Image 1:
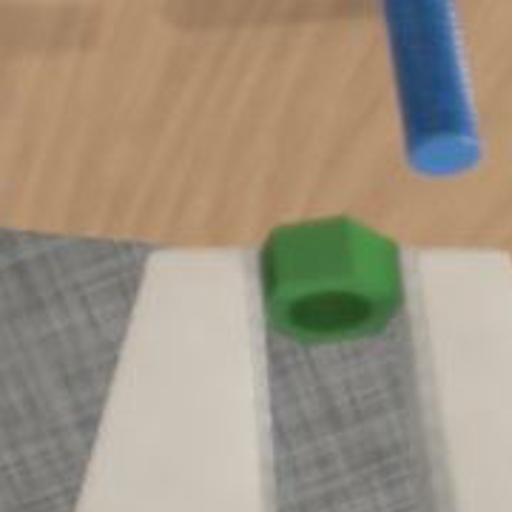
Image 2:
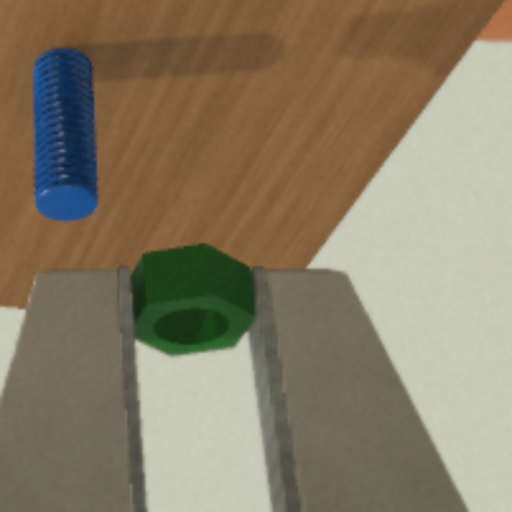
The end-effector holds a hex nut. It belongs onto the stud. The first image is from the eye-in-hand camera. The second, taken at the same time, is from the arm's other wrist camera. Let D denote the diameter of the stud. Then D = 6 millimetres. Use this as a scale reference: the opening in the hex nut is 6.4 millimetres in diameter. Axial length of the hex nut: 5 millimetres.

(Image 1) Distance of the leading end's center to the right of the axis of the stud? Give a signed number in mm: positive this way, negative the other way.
-10.1
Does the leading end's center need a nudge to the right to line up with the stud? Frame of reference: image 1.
yes
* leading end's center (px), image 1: (323, 250)
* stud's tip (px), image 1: (444, 158)
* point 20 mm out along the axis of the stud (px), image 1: (487, 402)
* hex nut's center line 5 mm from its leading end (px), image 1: (329, 310)
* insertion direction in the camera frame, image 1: [-0.01, -0.76, 0.66]
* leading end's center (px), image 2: (186, 273)
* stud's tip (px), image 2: (66, 204)
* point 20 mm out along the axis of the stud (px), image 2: (72, 411)
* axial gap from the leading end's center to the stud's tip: 7.6 mm
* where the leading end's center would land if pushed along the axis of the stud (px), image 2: (178, 200)
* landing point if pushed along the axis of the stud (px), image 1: (313, 164)
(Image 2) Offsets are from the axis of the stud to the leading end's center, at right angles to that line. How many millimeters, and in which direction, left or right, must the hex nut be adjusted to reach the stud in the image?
10.2 mm, left
